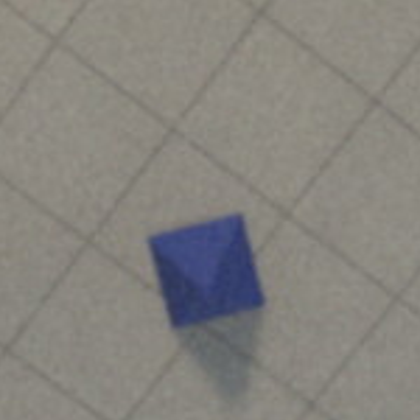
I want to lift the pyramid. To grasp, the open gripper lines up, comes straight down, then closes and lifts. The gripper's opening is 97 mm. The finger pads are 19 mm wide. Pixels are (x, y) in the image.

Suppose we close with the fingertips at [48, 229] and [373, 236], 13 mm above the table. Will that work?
No
